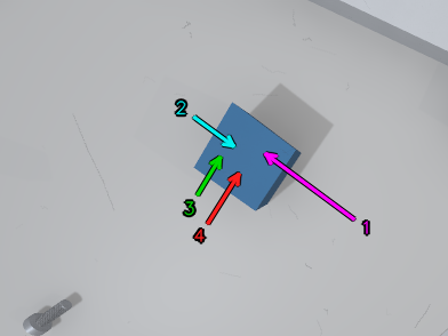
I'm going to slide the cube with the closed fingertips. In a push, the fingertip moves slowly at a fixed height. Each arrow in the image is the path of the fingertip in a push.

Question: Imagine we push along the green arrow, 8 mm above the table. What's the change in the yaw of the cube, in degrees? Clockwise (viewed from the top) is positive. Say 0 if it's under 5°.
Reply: 26
